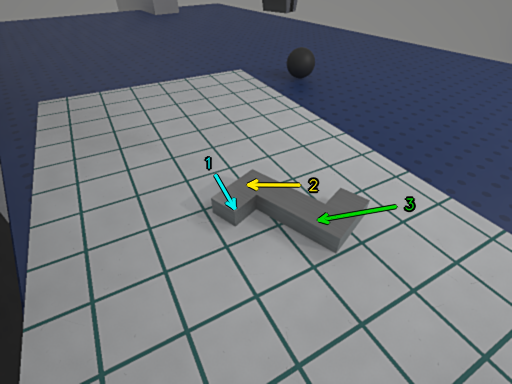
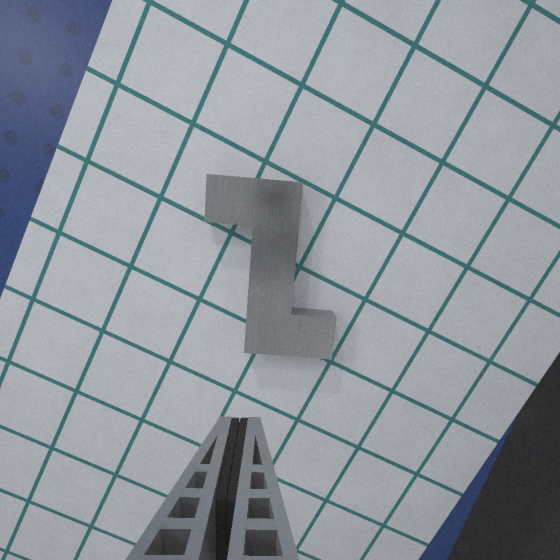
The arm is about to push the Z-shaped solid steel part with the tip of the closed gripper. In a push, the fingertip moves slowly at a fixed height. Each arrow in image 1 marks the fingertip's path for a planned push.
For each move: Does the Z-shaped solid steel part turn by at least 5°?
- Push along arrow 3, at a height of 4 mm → Yes.
